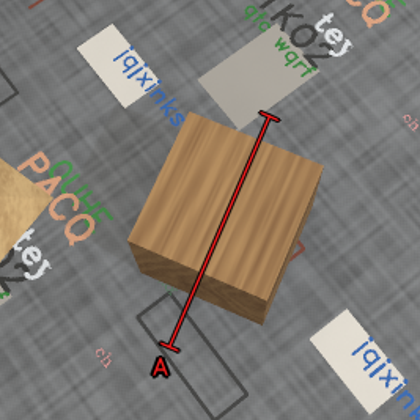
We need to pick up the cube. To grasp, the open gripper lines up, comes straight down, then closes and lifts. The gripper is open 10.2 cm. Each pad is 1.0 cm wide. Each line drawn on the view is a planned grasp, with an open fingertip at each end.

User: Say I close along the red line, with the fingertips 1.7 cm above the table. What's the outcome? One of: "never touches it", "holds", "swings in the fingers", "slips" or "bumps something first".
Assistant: holds
